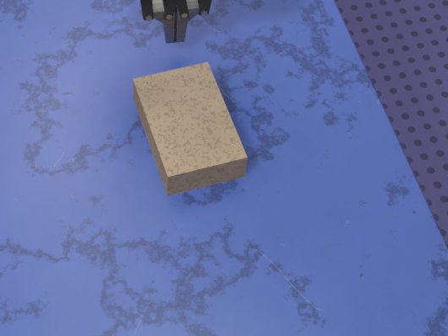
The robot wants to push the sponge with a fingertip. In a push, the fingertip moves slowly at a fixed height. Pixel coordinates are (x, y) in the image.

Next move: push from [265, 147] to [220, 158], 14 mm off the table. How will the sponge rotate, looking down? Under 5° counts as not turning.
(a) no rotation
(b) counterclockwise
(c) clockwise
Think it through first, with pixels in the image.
In the image, it goes mostly left.
The center of mass is at [188, 127].
The push's line passes below the center of mass.
Pushing left, below the center of mass, turns it clockwise.
Answer: c
